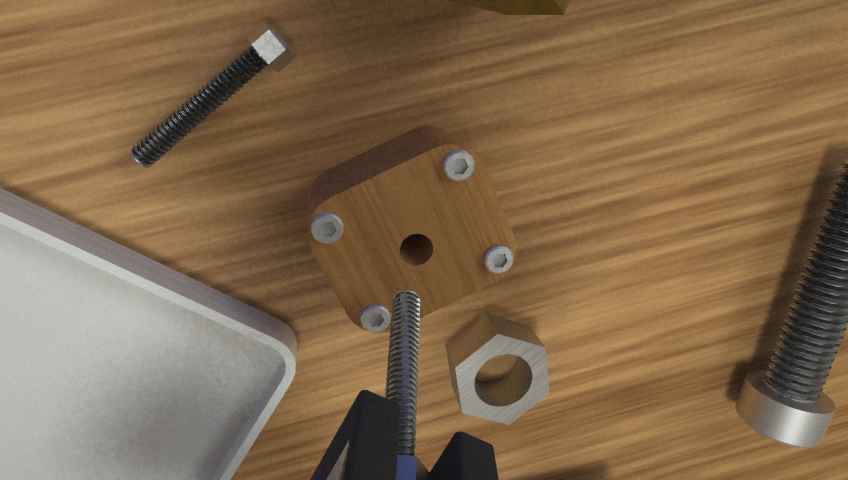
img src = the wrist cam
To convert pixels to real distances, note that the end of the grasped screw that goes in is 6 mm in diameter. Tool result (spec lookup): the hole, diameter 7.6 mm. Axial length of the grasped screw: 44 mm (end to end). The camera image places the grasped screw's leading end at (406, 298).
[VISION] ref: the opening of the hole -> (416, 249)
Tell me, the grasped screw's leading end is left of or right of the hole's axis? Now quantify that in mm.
Left, 5.9 mm
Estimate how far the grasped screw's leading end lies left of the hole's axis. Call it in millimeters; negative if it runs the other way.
5.9
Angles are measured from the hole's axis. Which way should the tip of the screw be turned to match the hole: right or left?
Left
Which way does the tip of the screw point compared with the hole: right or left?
Right
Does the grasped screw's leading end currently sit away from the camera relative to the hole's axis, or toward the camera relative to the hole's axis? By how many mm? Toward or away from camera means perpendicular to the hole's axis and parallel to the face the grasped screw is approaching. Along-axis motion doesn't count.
Away, 5.0 mm
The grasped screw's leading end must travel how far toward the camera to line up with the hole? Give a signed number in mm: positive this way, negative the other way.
5.0
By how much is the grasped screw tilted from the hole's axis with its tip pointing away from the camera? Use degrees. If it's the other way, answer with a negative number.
-19
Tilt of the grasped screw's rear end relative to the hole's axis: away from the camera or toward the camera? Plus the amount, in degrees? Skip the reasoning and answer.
Away, 19°
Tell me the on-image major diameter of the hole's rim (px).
34 px
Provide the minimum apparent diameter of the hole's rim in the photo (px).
31 px
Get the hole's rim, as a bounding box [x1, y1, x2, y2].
[399, 233, 433, 265]
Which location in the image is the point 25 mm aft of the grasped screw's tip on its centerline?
(400, 400)
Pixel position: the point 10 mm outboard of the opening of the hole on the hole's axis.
(424, 265)
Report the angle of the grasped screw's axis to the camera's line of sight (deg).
47°
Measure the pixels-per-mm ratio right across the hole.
4.5
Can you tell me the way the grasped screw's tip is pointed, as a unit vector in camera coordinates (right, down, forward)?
[0.02, -0.66, 0.75]
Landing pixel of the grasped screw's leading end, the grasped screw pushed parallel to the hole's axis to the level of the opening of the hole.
(399, 278)
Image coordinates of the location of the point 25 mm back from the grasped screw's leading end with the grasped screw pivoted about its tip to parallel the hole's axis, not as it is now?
(427, 357)
